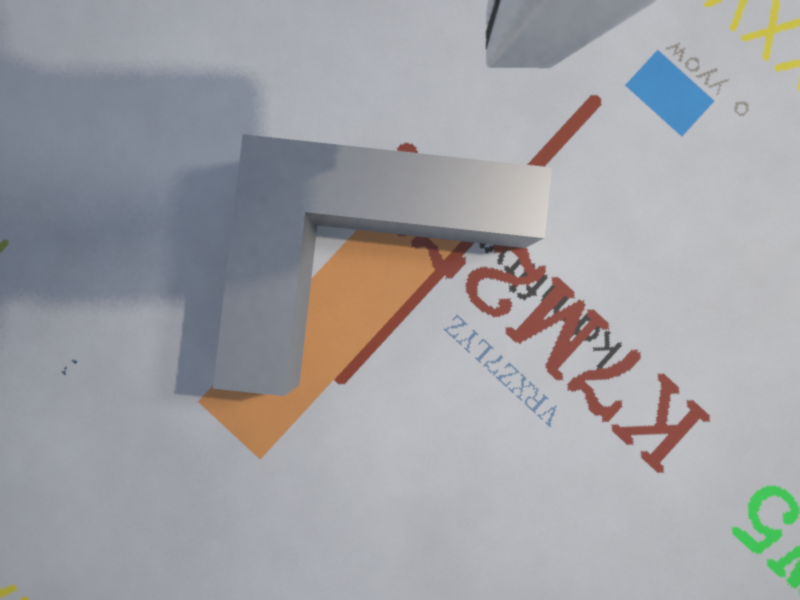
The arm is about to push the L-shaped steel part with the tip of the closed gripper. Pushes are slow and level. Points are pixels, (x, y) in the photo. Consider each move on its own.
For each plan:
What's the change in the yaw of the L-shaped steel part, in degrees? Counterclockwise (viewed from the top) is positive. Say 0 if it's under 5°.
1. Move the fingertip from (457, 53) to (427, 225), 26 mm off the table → -21
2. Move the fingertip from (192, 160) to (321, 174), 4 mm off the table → -15
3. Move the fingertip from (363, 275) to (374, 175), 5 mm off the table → 6
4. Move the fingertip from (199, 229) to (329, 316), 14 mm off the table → 28
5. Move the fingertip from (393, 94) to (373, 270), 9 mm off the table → -18
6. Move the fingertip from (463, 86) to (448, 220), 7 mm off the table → -23
